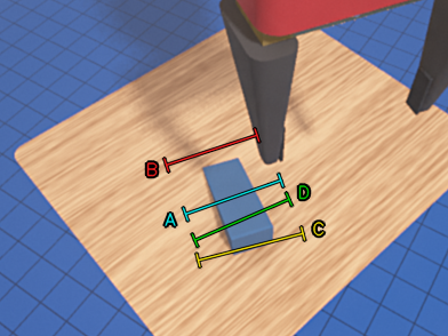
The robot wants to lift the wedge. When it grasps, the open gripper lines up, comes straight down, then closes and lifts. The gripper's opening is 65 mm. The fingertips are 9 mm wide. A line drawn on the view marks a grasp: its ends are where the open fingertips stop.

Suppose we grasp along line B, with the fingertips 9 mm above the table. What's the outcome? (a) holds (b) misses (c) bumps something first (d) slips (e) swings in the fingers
b
